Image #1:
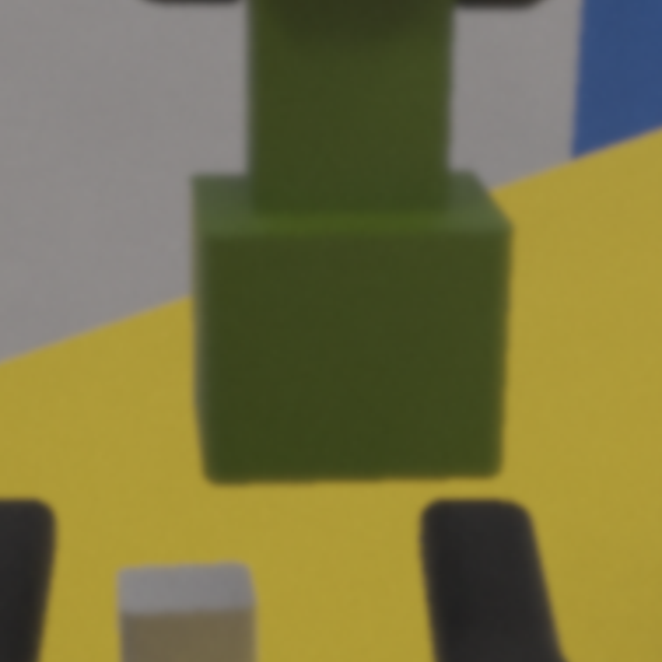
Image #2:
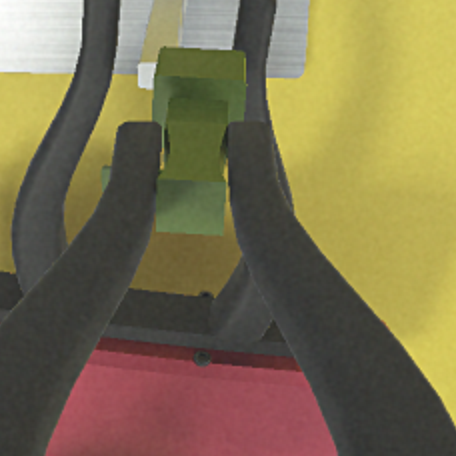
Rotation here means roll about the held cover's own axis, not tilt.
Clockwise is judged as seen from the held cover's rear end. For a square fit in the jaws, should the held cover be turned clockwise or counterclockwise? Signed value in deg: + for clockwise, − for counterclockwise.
-3
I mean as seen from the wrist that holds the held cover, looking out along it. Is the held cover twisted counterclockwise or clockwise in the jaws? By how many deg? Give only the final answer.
clockwise, 3°
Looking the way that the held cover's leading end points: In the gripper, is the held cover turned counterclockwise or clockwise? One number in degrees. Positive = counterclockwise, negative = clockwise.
-3
